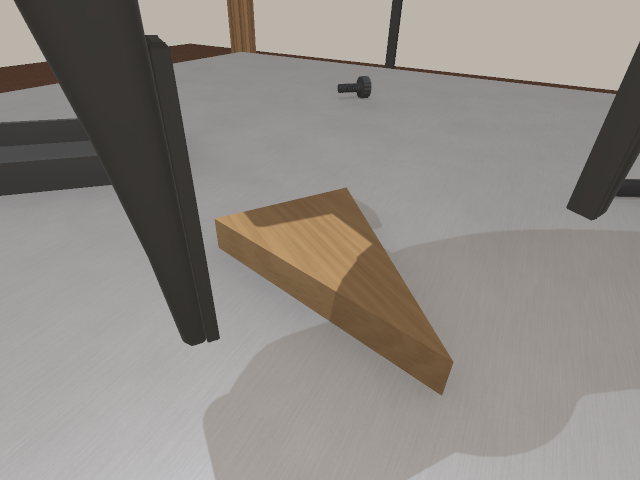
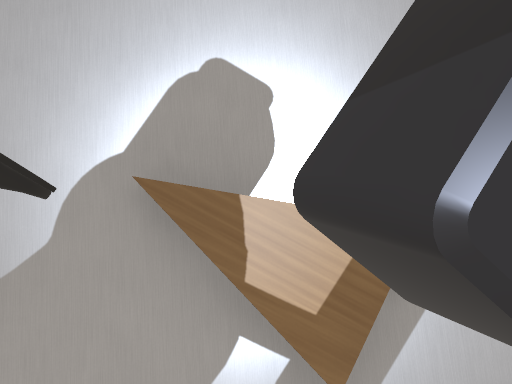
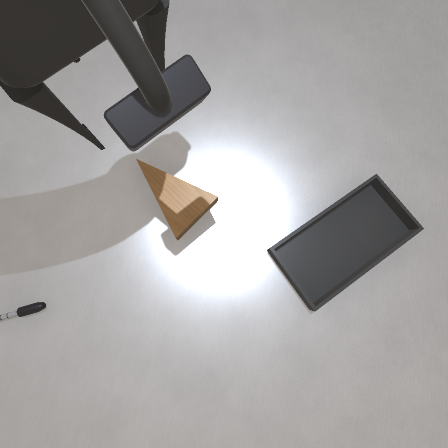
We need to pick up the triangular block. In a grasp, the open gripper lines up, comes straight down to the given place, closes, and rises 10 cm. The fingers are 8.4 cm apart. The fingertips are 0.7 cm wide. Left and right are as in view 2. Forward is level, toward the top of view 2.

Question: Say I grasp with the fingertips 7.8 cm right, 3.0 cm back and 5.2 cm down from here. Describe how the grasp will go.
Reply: A finger hits the triangular block on the way in.
